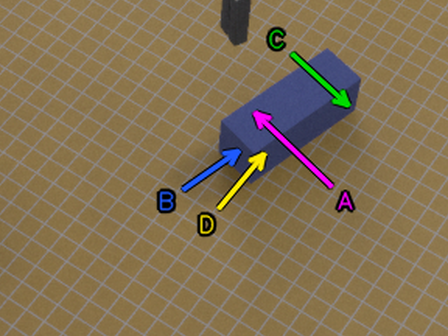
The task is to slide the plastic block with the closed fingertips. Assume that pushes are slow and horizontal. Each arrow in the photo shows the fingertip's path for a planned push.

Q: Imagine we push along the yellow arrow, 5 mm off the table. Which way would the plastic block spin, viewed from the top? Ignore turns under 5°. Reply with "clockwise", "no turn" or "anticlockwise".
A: no turn
